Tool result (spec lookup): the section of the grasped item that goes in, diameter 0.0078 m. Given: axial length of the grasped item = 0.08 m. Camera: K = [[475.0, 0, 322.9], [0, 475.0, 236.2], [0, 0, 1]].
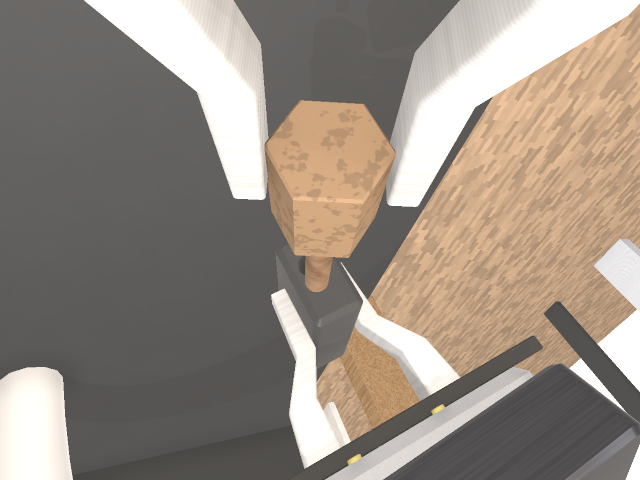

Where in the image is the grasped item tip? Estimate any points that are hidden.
(316, 280)
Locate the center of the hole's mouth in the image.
(310, 264)
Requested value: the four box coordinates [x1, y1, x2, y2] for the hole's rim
[297, 253, 322, 276]
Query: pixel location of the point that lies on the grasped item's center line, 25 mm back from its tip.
(319, 255)
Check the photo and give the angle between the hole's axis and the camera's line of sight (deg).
24
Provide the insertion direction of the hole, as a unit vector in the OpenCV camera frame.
[-0.05, 0.46, 0.89]
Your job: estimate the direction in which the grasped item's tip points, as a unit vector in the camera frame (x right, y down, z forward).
[-0.04, 0.38, 0.92]
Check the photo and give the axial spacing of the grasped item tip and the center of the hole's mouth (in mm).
12.9
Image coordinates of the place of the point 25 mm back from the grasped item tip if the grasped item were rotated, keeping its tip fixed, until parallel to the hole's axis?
(320, 247)
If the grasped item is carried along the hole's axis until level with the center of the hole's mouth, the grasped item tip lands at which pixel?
(315, 294)
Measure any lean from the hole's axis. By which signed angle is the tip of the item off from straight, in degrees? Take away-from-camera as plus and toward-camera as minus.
+5°
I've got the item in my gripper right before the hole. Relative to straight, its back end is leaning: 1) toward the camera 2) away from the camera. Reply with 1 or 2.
1
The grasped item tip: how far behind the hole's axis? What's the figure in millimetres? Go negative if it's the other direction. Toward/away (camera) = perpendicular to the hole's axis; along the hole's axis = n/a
-11.4
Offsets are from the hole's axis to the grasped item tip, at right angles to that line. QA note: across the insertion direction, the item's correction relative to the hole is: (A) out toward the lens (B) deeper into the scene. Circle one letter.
B
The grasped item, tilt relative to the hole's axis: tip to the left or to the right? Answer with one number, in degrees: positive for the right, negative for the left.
0
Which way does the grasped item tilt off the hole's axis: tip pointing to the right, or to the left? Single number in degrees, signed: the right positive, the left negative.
0
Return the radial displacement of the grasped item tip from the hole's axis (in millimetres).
11.7
